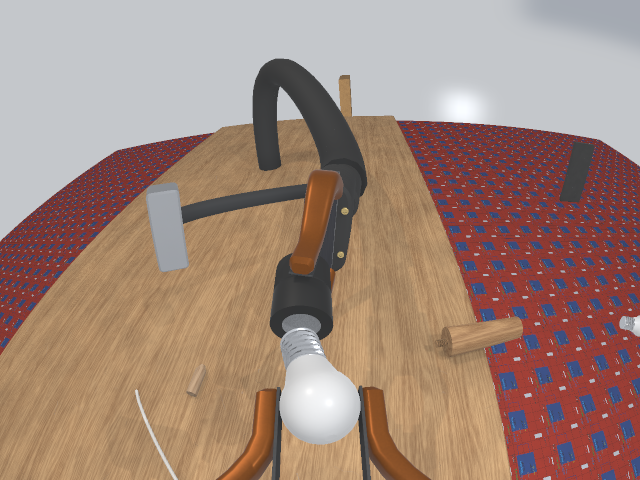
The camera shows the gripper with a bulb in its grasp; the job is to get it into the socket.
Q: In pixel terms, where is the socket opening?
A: [301, 326]
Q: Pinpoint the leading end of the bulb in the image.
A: [299, 341]
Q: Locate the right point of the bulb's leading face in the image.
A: [316, 339]
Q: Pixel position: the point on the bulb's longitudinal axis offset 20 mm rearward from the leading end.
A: [309, 375]
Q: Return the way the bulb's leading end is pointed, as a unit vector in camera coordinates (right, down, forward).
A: [-0.25, -0.39, 0.88]
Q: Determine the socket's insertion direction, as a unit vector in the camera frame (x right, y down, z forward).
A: [-0.02, -0.61, 0.79]
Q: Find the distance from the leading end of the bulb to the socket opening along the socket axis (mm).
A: 10
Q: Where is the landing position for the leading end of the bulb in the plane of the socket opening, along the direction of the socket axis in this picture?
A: [299, 322]
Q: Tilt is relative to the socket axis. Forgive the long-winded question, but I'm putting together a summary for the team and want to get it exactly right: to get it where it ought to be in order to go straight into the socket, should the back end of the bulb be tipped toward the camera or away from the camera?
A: Away
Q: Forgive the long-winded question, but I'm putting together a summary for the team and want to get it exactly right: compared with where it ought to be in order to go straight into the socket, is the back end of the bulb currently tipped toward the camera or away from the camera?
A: Toward
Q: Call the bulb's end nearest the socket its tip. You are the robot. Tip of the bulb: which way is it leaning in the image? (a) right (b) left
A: b
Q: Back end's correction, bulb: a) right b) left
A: b
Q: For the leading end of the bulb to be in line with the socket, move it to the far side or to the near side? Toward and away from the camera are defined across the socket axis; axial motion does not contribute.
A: Far side
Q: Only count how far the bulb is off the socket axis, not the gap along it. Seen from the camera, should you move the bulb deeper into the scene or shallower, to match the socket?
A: Deeper
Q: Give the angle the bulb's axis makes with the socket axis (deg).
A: 19
